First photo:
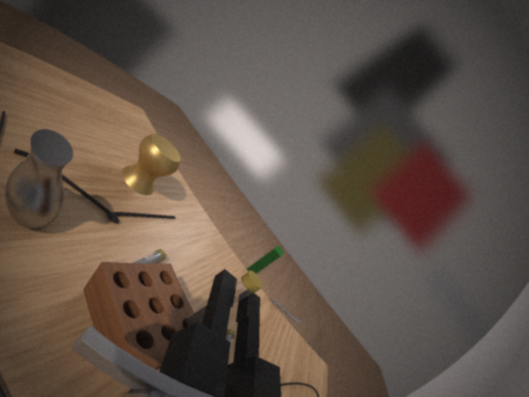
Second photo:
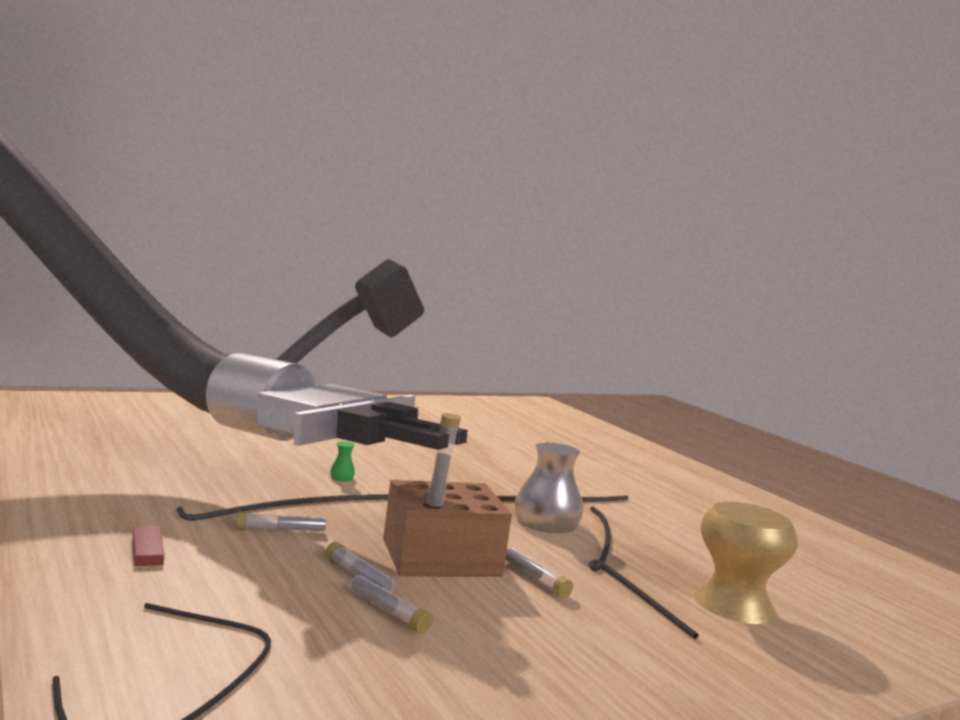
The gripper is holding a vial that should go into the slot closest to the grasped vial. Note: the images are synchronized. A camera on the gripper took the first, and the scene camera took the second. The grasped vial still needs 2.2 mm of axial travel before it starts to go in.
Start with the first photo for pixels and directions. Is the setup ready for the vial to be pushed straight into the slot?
Not yet. Tilt the vial's back end 2° down in the image and 3° towards the camera, pivoting on its leading end. Move the vial 1.1 mm down in the image and 1.6 mm towards the camera. Then slide it straight in.
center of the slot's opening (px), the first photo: (189, 325)
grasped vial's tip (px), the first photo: (191, 322)
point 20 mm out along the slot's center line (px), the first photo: (206, 316)
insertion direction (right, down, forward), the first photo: [-0.76, 0.63, 0.17]
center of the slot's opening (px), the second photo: (431, 505)
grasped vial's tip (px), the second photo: (434, 503)
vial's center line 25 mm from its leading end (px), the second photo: (441, 469)
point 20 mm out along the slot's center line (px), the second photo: (435, 478)
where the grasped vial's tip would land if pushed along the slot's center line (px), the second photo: (434, 506)
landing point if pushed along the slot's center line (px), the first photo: (190, 323)
